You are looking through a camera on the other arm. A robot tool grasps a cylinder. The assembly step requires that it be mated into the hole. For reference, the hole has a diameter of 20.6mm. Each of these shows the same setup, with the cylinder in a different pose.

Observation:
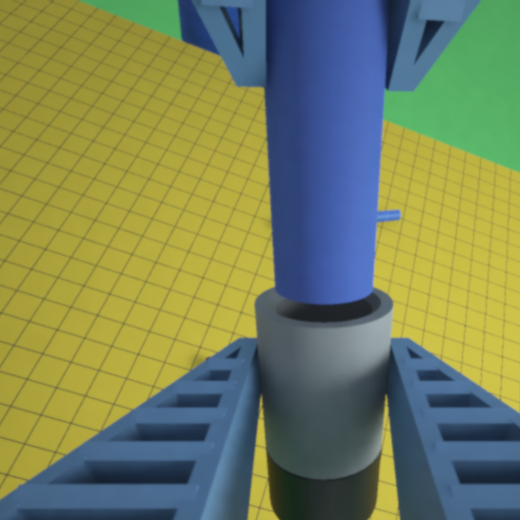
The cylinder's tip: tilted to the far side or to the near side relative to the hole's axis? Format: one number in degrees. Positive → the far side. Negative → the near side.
0
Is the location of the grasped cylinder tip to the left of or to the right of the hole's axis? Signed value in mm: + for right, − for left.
0
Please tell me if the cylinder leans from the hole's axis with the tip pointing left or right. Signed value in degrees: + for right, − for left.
0

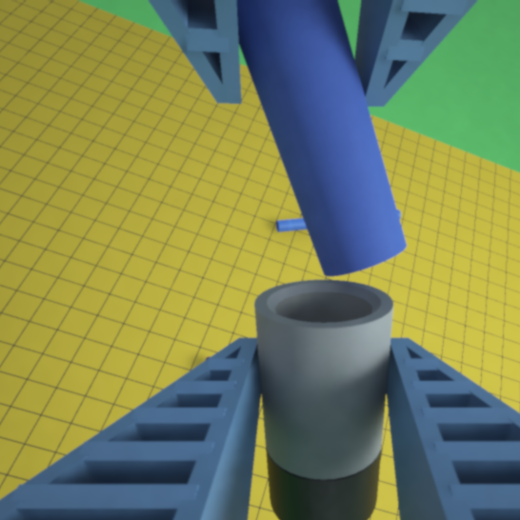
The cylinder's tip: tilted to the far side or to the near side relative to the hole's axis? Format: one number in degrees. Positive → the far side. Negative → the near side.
-3
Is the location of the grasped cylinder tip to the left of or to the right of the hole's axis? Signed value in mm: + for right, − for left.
9
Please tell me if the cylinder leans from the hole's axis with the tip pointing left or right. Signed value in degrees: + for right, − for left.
20
